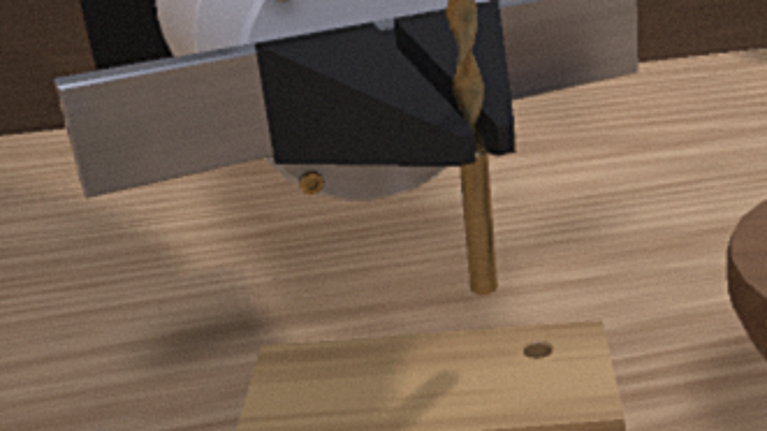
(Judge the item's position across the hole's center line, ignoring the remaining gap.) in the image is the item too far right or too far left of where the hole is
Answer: too far left
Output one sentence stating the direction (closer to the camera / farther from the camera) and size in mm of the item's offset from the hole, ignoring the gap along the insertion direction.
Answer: The item is 4.0 mm farther from the camera.
